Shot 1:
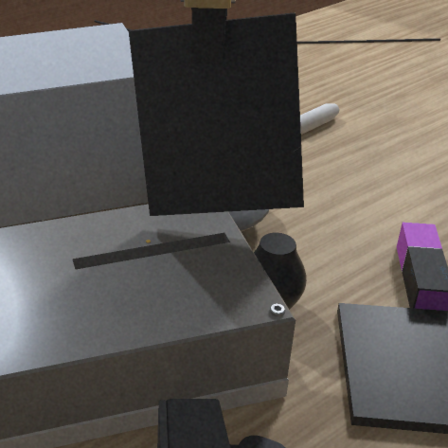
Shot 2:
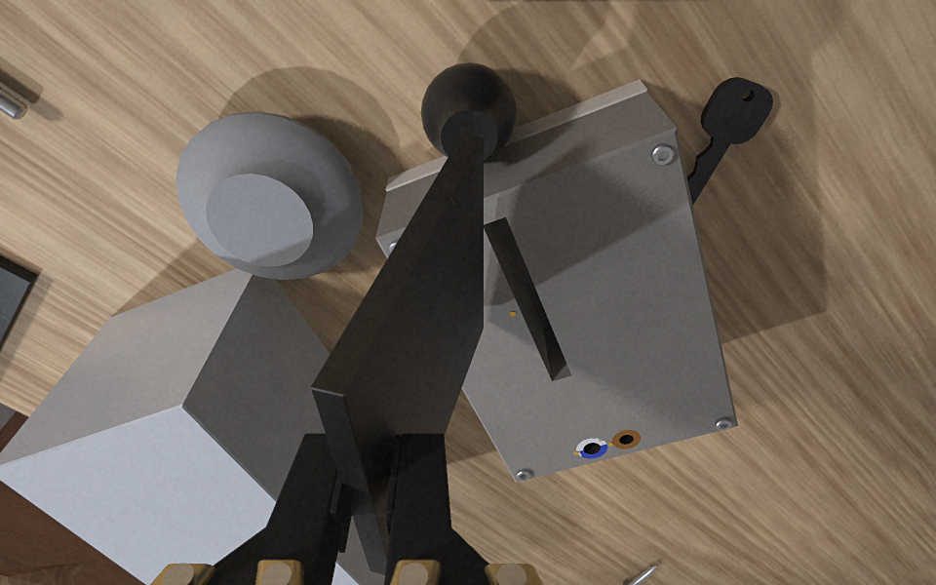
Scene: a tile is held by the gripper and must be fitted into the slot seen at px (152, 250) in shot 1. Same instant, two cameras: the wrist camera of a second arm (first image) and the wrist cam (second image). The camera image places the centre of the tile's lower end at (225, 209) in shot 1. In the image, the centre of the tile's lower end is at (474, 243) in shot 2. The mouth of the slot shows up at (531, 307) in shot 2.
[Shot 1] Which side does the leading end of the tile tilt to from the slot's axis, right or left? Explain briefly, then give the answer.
Leading end at (225, 209)
50 mm back along its center line: (216, 98)
If it were straight, that would be at (231, 109)
The difference has a component of 13.9 px left
At about 2.42 px/mm, that's 13.9 / 2.42 = 5.7 mm
Its rear end leans asin(5.7 / 50) = 7° that way, so its leading end points right
Answer: Right
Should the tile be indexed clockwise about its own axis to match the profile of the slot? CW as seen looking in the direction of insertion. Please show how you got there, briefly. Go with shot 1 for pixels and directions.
Across its leading end, its midline runs from (150, 214) to (303, 205)
Matched to the slot, that would run from (152, 223) to (296, 196)
So it's rolled about 22° clockwise
Answer: No
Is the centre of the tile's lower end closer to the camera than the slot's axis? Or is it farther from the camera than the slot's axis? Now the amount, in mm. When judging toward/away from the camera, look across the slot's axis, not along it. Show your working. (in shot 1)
Shot 1: leading end at (225, 209), slot at (152, 250)
Shot 2: leading end at (474, 243), slot at (531, 307)
Let g be the gap along the axis, d the offset away from shot 1's camera, and s the offset to the right in shot 1
s ≈ 32.1 mm
In shot 1 it looks 17.8 mm out along the axis: 0.78 g + 0.62 d - 0.04 s = 17.8
In shot 2 it looks -13.4 mm across the axis (right is positive): -0.99 d + 0.11 s = -13.4
Solving: g = 10.9 mm, d = 17.1 mm
Answer: Farther, 17.1 mm
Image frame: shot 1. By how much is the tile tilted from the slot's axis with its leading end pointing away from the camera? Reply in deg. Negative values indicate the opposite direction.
-17
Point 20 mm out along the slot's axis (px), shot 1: (151, 213)
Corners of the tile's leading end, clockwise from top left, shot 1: (151, 212), (303, 203), (304, 207), (149, 216)
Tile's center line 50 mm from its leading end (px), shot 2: (415, 375)
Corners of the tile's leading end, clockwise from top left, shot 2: (461, 134), (483, 136), (483, 327), (467, 324)
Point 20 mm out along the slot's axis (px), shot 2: (537, 346)
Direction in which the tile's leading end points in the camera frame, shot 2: [0.27, -0.66, 0.70]
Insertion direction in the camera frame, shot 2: [0.00, -0.58, 0.82]
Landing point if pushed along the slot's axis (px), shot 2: (473, 225)
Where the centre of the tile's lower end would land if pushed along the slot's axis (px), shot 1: (224, 229)
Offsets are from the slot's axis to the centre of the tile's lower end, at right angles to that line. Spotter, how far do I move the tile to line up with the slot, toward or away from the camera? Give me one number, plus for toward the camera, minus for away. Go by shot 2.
-32.9 mm
